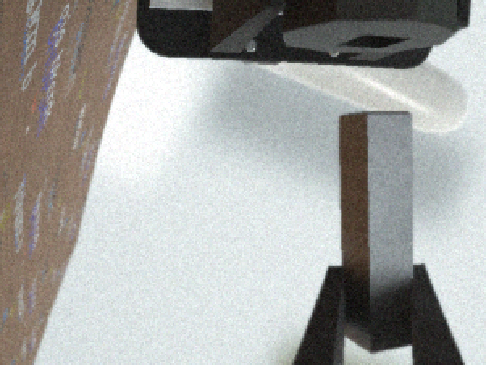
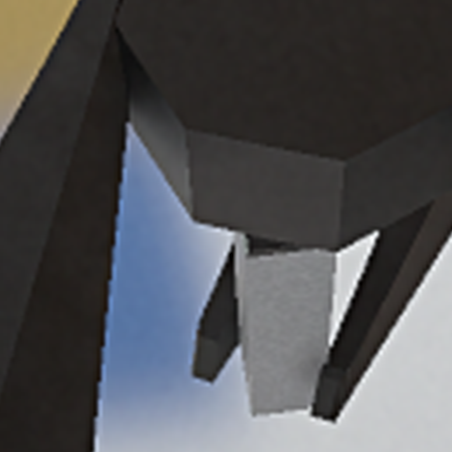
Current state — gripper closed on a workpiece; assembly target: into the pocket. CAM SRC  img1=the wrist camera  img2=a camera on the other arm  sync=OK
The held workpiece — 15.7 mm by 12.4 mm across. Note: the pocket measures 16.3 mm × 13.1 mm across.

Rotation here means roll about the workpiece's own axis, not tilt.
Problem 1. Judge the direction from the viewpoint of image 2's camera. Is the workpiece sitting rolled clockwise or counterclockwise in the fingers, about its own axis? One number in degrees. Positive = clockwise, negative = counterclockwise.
-29
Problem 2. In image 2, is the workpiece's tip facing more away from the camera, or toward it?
Toward
